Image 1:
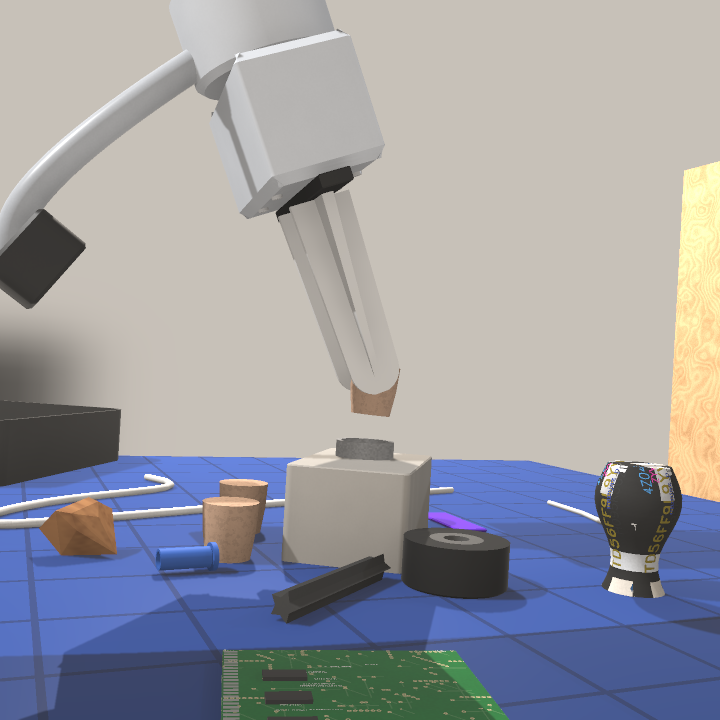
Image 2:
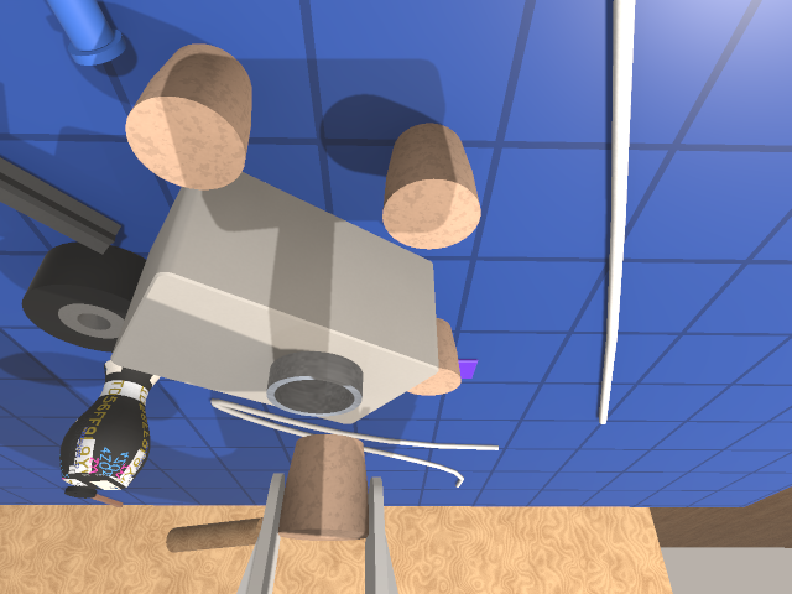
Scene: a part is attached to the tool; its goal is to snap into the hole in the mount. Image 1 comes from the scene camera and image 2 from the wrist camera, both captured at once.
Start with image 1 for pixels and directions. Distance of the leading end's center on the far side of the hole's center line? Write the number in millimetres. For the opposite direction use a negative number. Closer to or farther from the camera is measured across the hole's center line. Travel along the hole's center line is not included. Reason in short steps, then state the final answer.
Image 1: leading end at x=370, y=414, hole at x=365, y=440
Image 2: leading end at x=330, y=443, hole at x=314, y=397
Let g be the gap along the axis, d the offset away from image 1's camera, and s the offset to the right in image 1
s ≈ 1.6 mm
In image 1 it looks 12.5 mm out along the axis: 1.0 g + 0.09 d = 12.5
In image 2 it looks 5.5 mm across the axis (right is positive): 0.96 d - 0.26 s = 5.5
Solving: g = 11.9 mm, d = 6.2 mm
Answer: 6.2
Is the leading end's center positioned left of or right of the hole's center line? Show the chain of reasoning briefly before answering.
Leading end at x=370, y=414, hole at x=365, y=440
Gap along the axis ≈ 12.0 mm
Pushed straight in, it lands at x=368, y=439
Its miss has a component of 3.4 px right
Scale that way ≈ 2.12 px/mm
Offset = 3.4 / 2.12 = 1.6 mm
Answer: Right
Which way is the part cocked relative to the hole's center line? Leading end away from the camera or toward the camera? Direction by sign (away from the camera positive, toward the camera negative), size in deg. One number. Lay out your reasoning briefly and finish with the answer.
If it were straight, the part would be seen about 87° from end-on
It's seen about 88° from end-on
Its tail end leans 88 - 87 = 1° away from the camera, so its leading end points toward the camera
Answer: -1
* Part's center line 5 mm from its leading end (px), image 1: x=371, y=403
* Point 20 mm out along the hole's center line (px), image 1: x=367, y=397
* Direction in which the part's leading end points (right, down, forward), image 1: [-0.12, 0.99, -0.03]
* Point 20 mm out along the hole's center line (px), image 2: x=307, y=468
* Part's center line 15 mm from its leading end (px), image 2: x=326, y=501
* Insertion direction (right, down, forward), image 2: [0.00, -0.81, 0.58]
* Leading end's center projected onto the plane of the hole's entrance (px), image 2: x=333, y=403
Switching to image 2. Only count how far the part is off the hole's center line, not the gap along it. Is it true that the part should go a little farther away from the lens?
No
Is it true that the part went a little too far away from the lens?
Yes
